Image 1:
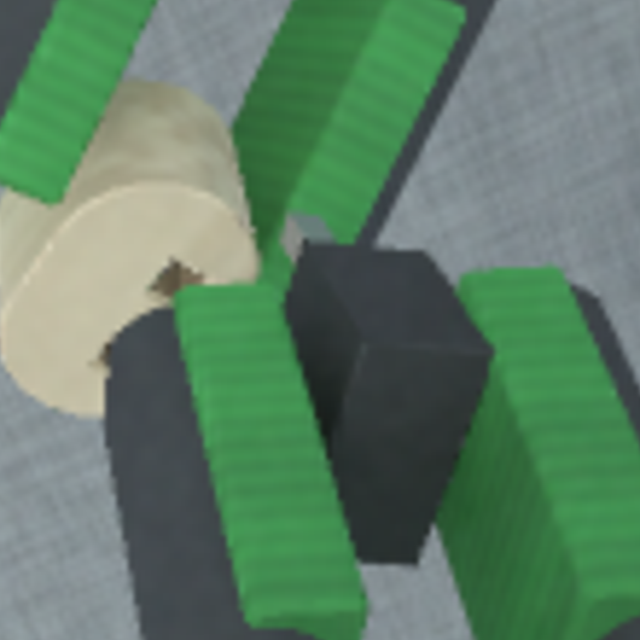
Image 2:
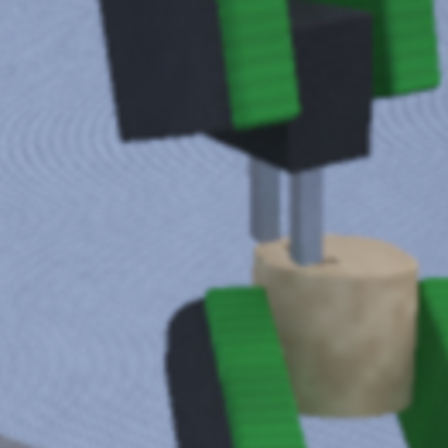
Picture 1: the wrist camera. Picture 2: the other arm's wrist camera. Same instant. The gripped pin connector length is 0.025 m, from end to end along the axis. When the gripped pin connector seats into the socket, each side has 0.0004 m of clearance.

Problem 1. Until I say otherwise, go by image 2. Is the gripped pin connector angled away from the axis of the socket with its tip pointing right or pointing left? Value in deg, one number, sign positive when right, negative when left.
2
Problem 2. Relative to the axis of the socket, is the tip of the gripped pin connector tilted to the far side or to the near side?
far side
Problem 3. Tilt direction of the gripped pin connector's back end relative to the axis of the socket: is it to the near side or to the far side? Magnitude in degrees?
near side, 9°
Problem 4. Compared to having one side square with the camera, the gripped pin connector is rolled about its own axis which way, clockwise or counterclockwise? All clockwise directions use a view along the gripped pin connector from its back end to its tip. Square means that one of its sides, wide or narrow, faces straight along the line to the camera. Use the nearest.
counterclockwise
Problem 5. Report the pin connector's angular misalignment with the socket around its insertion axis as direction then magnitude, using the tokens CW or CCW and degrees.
CCW 18
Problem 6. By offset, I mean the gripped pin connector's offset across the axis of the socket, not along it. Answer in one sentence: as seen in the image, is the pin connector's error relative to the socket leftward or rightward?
Its error is leftward.
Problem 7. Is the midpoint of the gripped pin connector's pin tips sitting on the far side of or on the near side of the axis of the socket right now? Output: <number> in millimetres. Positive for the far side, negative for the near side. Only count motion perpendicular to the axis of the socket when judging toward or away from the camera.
-11
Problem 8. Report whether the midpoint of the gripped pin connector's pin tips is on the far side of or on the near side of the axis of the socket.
near side
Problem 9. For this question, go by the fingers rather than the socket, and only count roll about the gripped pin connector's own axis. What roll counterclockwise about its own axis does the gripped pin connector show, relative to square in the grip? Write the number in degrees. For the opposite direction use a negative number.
-12
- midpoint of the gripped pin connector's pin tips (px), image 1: (285, 275)
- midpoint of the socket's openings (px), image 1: (150, 323)
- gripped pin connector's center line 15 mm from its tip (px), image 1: (346, 379)
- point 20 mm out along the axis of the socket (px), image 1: (174, 490)
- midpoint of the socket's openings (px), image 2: (309, 253)
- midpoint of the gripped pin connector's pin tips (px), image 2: (285, 249)
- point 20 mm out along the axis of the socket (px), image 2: (313, 75)
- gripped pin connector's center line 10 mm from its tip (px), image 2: (283, 158)
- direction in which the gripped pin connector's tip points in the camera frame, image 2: [0.11, 0.91, 0.41]
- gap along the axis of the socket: 3 mm
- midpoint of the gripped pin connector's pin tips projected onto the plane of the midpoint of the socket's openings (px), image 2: (284, 274)
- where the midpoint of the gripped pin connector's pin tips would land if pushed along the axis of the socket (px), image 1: (280, 255)
